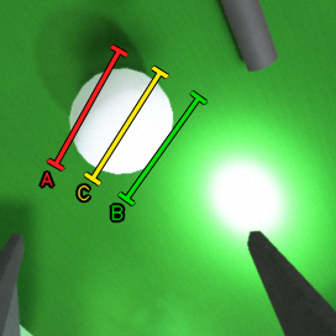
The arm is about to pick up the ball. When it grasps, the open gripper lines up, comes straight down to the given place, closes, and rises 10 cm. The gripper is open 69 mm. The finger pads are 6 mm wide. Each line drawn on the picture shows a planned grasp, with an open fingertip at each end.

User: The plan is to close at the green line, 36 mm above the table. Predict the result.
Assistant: It slips out as the fingers close.
